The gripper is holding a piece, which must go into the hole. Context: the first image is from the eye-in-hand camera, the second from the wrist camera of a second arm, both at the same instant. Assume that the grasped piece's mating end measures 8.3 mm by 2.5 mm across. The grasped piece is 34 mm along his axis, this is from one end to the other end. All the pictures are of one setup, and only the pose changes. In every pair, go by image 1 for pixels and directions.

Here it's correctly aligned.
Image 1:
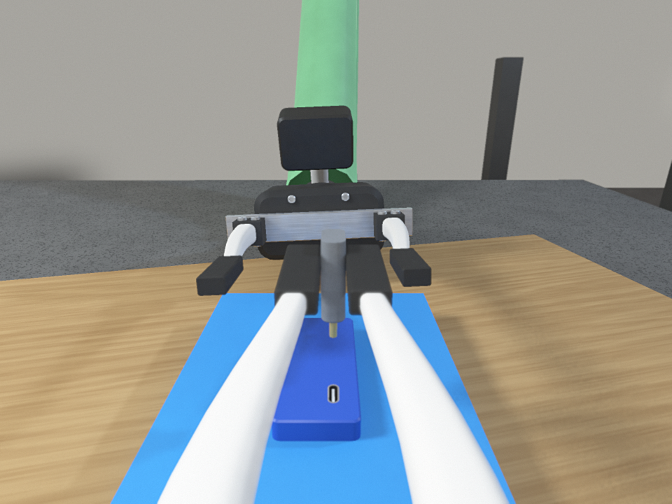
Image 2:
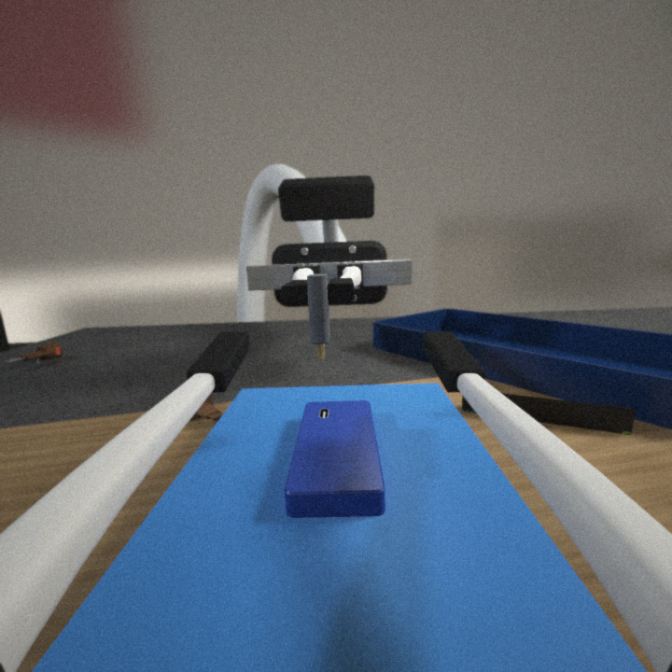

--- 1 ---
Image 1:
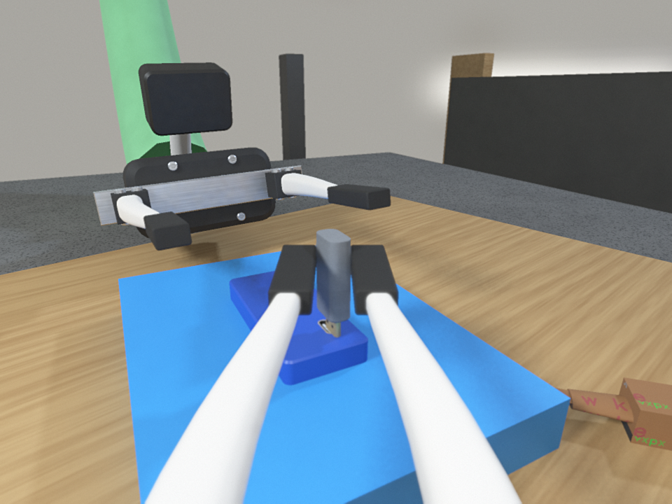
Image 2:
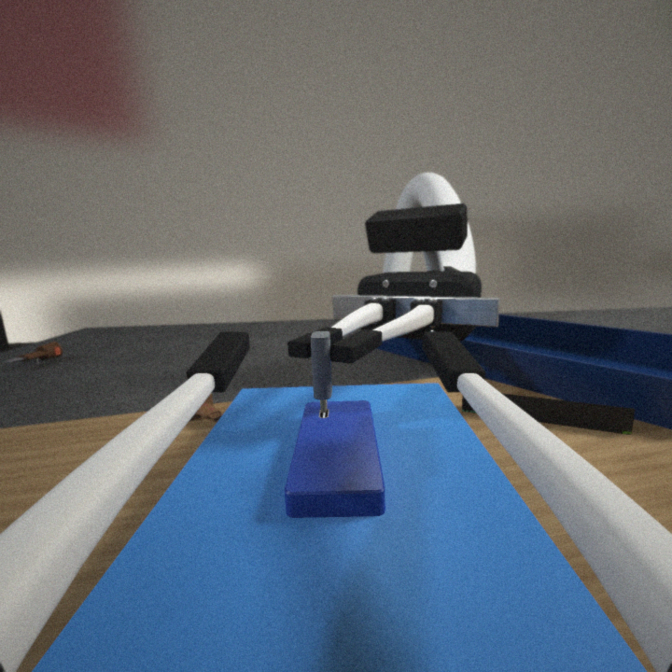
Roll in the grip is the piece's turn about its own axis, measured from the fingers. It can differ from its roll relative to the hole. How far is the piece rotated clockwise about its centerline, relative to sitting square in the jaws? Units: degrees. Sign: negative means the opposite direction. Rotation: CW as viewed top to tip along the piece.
-25.6

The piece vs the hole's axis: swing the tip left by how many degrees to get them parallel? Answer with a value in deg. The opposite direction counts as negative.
0.0

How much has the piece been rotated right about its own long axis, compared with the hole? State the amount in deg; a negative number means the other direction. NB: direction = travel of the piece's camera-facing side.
-1.4

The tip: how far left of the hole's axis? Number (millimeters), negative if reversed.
-2.0

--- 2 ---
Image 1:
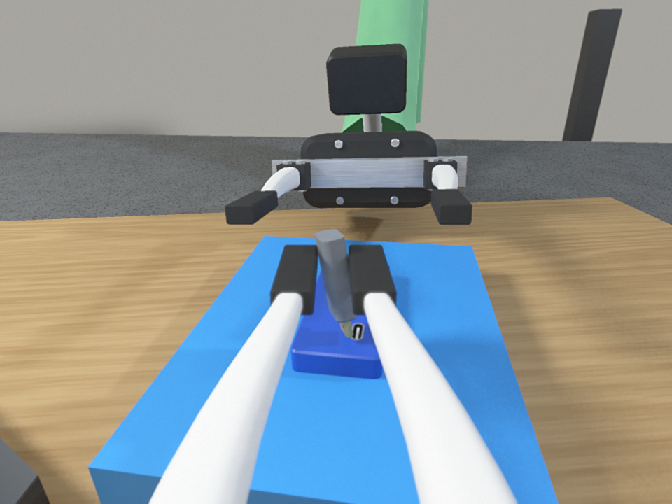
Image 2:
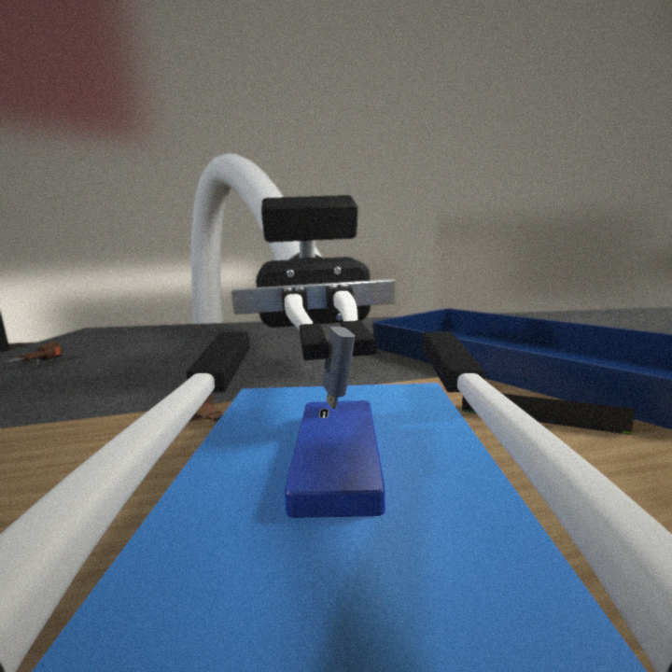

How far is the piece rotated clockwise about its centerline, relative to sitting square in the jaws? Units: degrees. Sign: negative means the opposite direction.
-14.3

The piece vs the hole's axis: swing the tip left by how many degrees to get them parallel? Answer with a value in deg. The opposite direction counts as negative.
9.8

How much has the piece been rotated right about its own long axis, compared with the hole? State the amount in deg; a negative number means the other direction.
23.7

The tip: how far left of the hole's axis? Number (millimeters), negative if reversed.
3.5

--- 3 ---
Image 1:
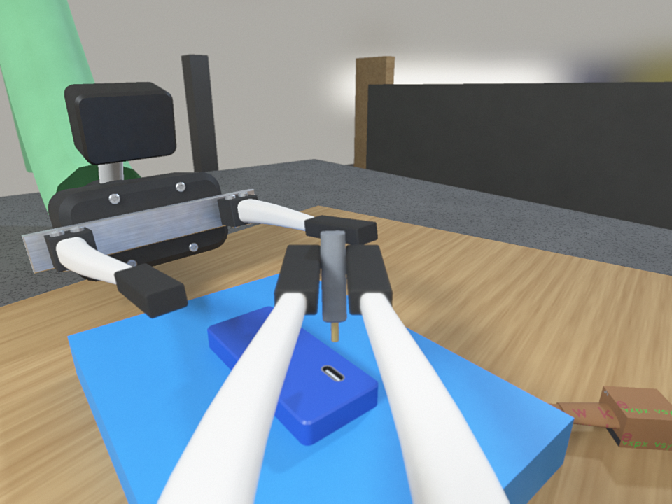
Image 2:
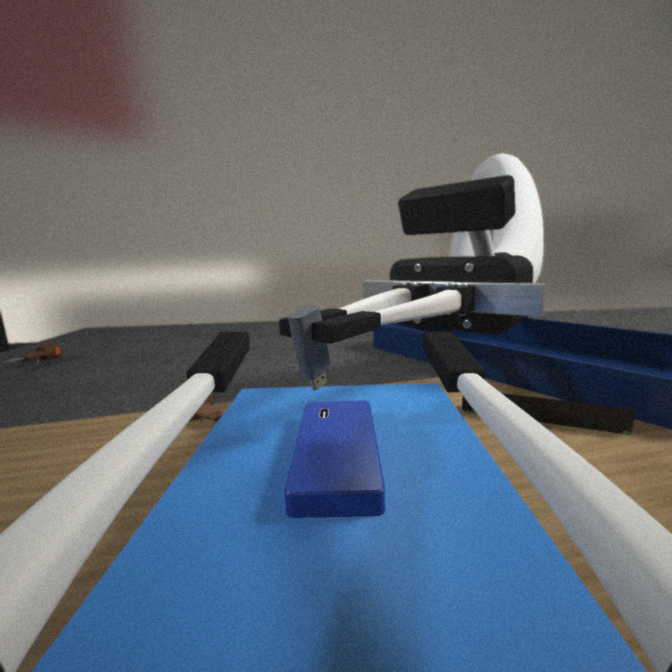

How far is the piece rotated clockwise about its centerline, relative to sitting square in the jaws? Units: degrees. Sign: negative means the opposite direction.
0.2

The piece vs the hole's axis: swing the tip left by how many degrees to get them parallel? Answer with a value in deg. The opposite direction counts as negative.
1.3

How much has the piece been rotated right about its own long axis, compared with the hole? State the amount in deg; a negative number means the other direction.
-38.8

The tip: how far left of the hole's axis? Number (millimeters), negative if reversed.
-0.8

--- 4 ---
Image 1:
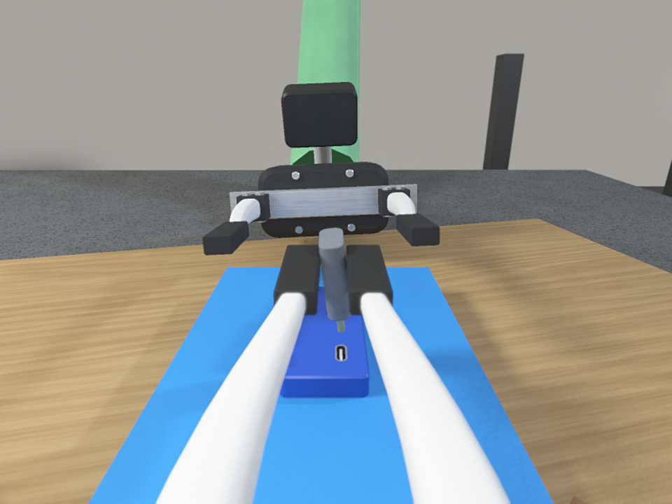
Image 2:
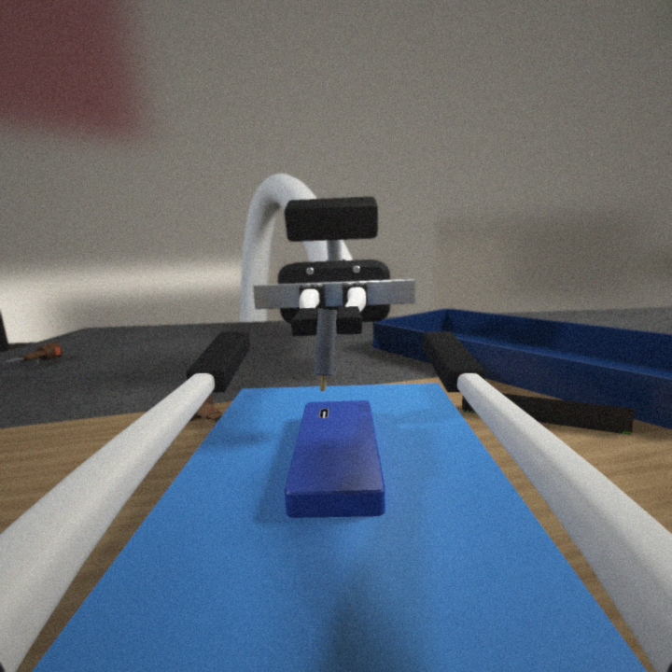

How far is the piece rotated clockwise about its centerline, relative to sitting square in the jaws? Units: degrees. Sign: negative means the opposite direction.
-0.4

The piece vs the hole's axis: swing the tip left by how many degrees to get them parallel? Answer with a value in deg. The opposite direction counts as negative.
5.6

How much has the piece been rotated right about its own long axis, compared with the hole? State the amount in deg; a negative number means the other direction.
0.0

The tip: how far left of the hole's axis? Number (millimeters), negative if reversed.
0.0

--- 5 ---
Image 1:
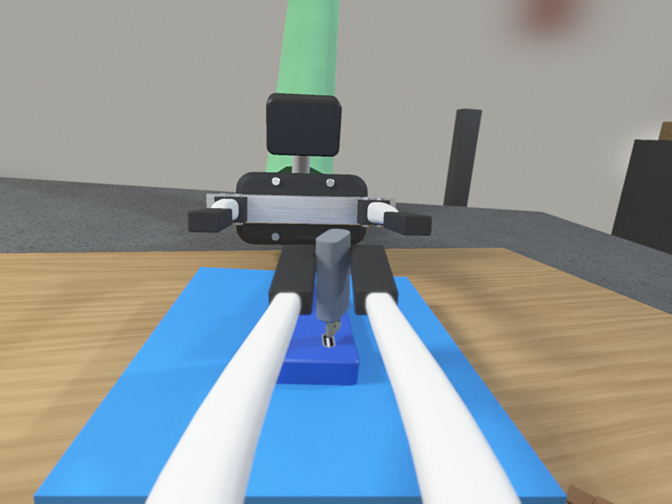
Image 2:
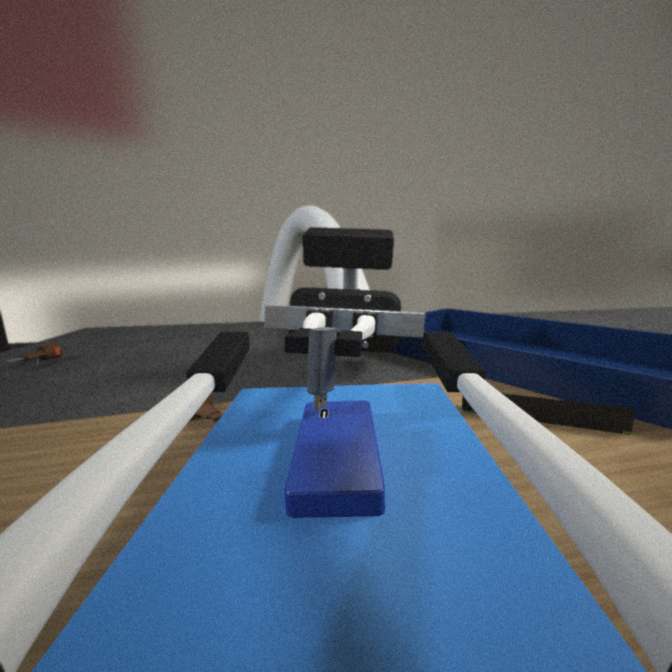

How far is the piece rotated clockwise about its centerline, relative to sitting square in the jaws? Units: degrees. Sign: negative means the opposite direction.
24.8

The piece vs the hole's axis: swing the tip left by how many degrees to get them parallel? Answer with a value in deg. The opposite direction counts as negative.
4.2

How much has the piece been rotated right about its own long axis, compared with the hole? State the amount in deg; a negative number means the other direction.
-28.9

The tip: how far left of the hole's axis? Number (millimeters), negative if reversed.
-1.4
